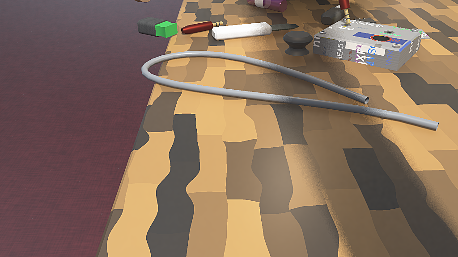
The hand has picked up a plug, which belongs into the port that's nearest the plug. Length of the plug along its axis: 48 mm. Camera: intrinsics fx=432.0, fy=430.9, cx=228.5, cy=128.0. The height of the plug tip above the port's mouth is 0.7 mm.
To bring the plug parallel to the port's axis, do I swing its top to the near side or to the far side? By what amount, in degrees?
Hard to tell from this view: somewhere between 28° to the near side and 10° to the far side. I'd look again from closer, or from another side.

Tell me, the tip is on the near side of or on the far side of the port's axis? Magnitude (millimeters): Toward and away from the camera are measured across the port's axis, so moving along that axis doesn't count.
Hard to tell from this view: somewhere between 4.0 mm to the near side and 10.0 mm to the far side. I'd look again from closer, or from another side.

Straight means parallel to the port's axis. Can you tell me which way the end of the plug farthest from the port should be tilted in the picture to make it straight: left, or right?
Right

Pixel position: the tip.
(348, 23)

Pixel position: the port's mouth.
(345, 25)

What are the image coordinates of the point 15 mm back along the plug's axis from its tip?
(345, 7)

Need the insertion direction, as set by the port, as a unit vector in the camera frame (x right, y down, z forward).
[0.02, 0.87, 0.50]

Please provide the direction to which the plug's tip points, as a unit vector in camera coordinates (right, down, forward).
[0.26, 0.95, 0.16]

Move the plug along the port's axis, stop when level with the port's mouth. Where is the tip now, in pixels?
(348, 24)
